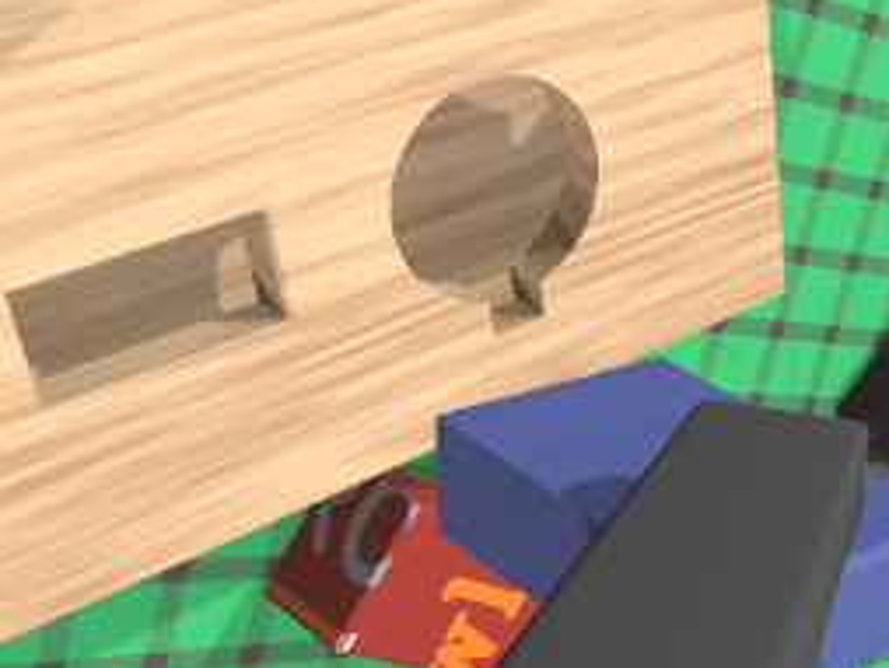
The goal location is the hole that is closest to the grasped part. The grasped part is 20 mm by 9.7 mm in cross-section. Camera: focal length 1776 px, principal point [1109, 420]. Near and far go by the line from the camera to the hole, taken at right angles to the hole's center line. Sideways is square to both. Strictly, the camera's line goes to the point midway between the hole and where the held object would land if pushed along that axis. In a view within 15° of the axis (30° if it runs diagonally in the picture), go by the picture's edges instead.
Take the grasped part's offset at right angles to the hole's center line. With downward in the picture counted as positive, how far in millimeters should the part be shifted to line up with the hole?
+9 mm
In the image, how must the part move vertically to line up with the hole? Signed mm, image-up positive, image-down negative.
-9 mm
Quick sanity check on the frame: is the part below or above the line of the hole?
Above
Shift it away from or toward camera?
Toward
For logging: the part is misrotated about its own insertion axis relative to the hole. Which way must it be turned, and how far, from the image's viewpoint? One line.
counterclockwise 9.8 degrees
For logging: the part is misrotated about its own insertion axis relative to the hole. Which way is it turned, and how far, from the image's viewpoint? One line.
clockwise 9.8 degrees
